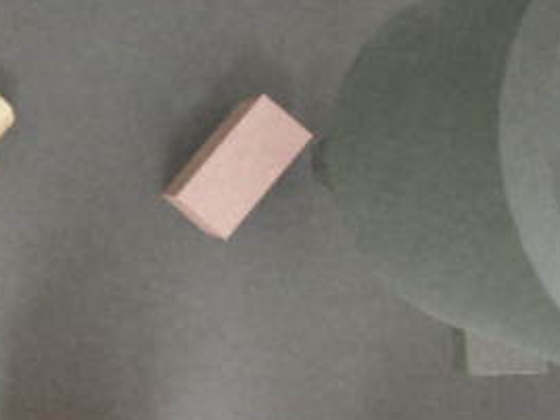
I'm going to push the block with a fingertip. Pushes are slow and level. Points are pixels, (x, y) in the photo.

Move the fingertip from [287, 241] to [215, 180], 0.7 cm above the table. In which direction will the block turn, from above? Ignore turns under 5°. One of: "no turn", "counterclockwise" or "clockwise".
clockwise
